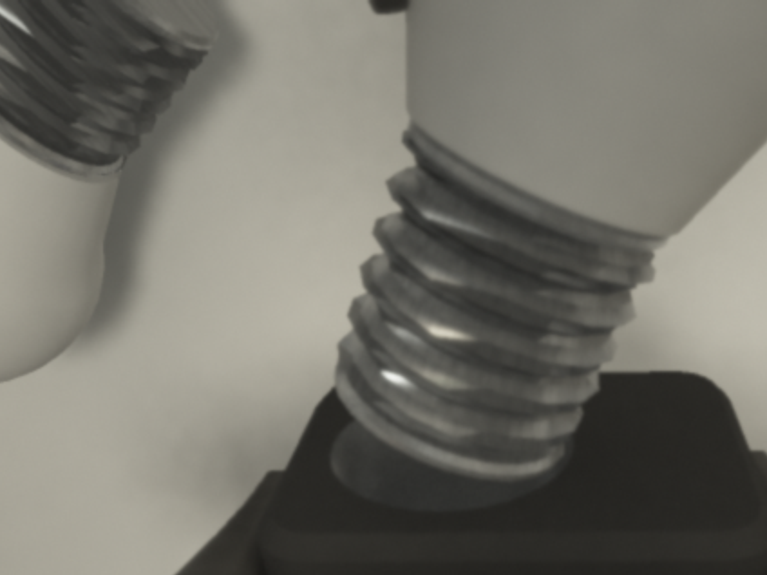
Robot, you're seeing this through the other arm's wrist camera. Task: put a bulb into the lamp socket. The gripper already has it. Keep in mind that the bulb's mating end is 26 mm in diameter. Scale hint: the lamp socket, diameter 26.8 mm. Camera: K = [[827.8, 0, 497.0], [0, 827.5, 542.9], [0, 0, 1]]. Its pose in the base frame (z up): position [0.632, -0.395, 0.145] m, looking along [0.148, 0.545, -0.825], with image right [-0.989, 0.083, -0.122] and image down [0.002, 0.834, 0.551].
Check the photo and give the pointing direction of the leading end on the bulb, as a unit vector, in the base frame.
[0.45, 0.89, 0.00]
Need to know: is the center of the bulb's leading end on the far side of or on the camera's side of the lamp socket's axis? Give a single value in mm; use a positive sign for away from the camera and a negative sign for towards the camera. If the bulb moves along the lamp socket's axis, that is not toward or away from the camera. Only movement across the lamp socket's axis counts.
-2.2
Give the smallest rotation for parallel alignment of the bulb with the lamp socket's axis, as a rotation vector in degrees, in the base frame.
[-3, 1, 24]
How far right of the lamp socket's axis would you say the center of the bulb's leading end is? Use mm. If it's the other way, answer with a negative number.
-0.1
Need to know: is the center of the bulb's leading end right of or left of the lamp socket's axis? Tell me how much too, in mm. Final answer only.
left, 0.1 mm
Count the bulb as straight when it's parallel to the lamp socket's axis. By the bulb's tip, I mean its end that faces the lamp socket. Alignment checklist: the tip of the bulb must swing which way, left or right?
right
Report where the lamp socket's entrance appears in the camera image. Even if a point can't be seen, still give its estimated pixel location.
[452, 443]
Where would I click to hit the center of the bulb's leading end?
[448, 413]
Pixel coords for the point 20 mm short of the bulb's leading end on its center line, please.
[521, 231]
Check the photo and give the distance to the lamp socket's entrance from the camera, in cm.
9.3 cm
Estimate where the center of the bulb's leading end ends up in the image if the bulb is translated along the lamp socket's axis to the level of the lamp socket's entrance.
[452, 453]
